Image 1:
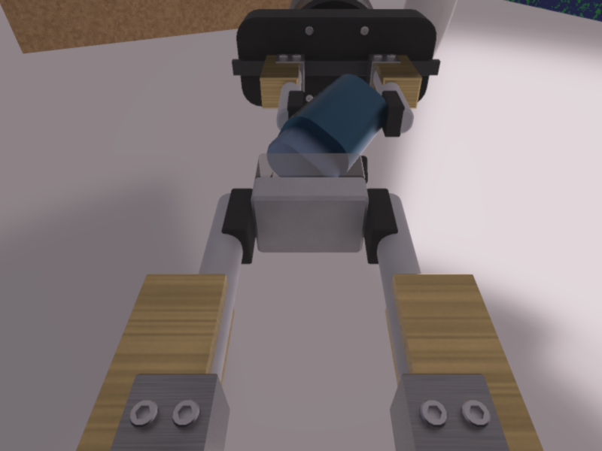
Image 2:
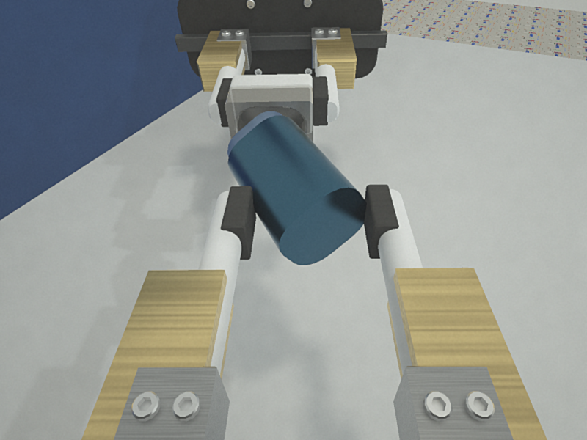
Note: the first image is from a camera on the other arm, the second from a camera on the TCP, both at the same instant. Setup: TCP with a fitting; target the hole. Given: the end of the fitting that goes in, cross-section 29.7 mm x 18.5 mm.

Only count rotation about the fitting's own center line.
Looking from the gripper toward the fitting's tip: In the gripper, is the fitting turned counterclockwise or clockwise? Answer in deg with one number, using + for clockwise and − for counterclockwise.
-28
